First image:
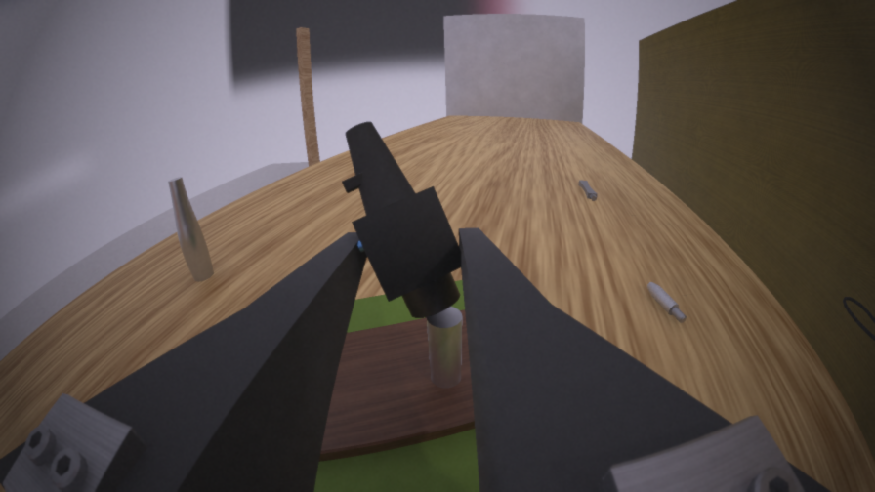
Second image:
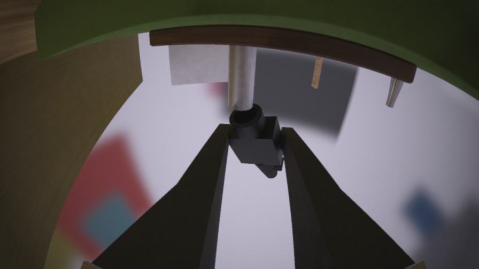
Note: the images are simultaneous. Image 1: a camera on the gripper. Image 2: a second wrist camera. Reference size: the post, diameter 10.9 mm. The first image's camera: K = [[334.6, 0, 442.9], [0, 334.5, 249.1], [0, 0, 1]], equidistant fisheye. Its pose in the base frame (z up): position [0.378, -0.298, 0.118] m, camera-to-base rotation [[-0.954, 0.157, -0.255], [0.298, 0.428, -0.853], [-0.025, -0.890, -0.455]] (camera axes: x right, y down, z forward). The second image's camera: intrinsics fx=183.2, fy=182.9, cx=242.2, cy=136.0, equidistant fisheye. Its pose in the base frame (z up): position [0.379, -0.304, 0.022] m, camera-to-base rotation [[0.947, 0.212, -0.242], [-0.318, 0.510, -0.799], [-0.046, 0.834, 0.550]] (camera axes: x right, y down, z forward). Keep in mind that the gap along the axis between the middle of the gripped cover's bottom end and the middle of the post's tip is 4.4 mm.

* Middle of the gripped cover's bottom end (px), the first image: (435, 305)
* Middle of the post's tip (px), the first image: (444, 316)
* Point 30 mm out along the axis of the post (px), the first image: (441, 224)
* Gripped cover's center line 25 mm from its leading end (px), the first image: (401, 227)
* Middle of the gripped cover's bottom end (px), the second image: (245, 114)
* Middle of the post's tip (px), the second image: (240, 105)
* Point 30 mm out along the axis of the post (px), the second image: (237, 158)
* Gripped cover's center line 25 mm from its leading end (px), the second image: (259, 146)
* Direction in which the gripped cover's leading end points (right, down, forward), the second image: [-0.33, -0.62, -0.71]
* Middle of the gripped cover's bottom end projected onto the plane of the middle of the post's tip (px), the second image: (245, 105)
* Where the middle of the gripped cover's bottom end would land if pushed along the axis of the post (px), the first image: (436, 316)

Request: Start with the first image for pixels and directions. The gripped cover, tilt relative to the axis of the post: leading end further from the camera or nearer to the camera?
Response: Nearer

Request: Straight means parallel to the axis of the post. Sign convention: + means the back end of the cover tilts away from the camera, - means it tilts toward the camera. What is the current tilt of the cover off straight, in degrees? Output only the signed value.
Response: +17

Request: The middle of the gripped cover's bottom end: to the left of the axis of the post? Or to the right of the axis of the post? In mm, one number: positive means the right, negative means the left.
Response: -2.4

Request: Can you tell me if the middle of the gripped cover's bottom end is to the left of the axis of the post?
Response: Yes

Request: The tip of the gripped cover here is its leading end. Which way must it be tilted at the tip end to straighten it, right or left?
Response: left

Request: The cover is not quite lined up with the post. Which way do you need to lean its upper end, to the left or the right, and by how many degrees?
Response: To the right, 21°
